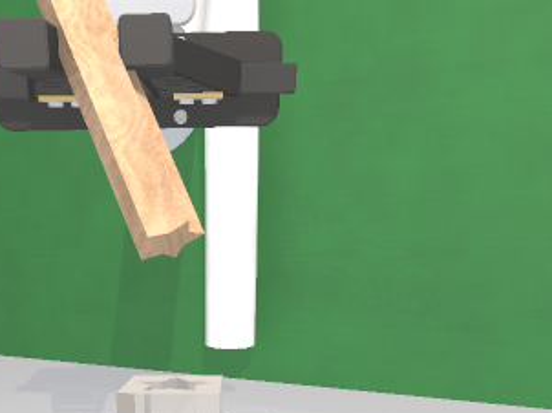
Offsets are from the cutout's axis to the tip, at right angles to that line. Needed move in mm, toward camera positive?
8.2 mm
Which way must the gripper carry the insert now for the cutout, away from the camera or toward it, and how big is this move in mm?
Toward the camera, 8.2 mm.
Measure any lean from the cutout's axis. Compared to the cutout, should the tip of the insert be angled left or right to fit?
Left.
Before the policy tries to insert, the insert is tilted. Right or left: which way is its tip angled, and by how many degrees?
Right, 20 degrees
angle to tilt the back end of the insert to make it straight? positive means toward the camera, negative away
+25°
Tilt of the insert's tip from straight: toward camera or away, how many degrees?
Toward, 25°
